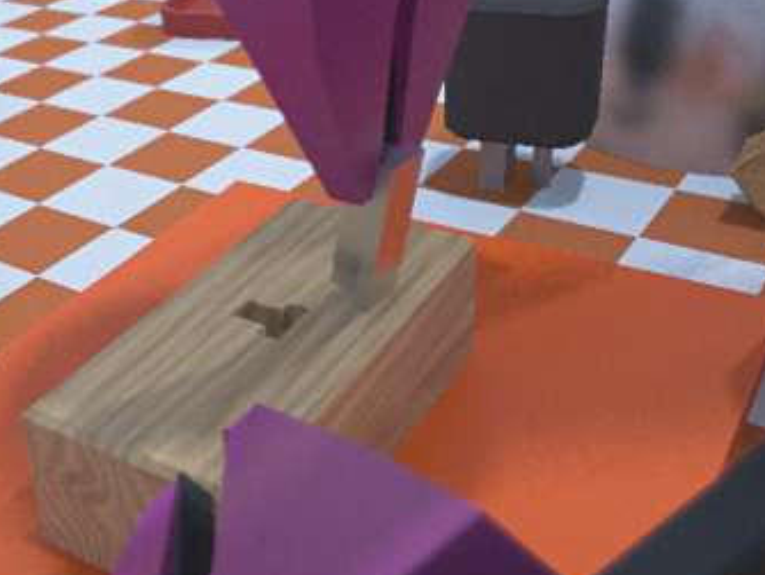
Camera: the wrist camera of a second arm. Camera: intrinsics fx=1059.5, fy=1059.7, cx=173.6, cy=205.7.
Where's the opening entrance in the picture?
(266, 314)

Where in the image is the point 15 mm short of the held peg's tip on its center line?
(372, 214)

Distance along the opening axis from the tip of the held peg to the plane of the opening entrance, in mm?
1.1 mm

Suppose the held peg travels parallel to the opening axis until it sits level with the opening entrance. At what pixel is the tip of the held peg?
(358, 294)

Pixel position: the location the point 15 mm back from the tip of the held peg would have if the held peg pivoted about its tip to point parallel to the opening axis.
(356, 207)

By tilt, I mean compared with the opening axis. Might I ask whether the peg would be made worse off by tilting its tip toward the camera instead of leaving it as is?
No

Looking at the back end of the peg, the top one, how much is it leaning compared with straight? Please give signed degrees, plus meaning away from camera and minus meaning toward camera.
-8°

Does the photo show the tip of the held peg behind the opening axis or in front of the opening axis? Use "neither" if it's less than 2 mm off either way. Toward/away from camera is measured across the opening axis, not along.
behind

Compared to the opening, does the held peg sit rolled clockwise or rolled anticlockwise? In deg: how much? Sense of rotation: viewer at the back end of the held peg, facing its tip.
6° clockwise

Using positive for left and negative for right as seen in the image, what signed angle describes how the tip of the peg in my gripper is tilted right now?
9°
